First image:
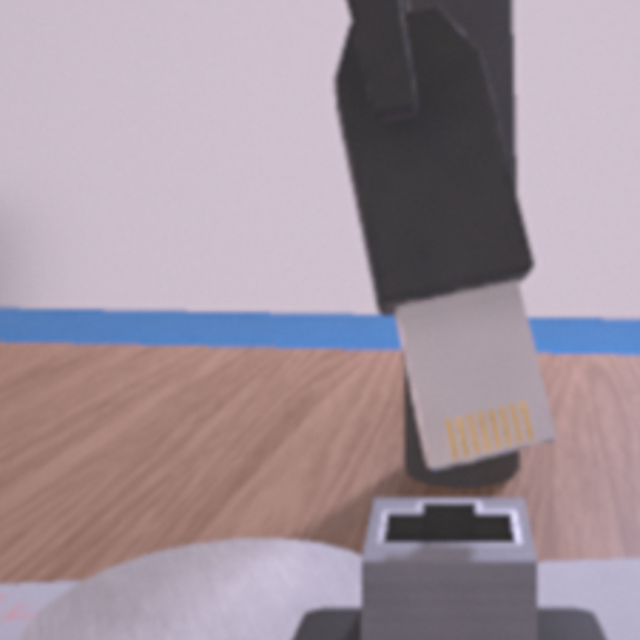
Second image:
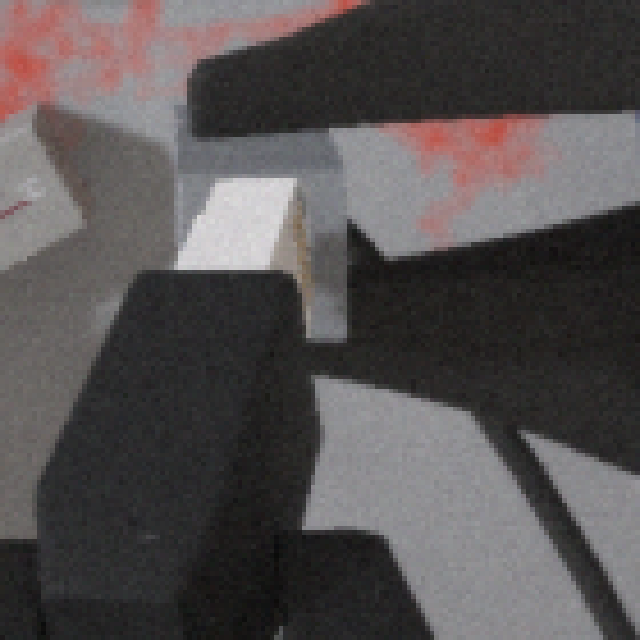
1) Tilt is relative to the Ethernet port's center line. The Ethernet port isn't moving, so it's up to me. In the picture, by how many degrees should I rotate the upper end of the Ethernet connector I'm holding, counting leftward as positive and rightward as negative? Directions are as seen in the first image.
-13°
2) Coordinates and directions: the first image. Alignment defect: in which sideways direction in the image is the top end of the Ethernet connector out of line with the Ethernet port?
Left
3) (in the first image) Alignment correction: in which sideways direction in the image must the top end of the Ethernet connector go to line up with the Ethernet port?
Right
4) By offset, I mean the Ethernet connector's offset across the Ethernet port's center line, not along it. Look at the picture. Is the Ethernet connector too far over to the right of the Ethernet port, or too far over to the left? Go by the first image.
right
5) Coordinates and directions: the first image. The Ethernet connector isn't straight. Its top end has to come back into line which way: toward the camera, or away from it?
toward
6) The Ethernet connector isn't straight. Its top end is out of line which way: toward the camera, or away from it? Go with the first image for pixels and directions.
away
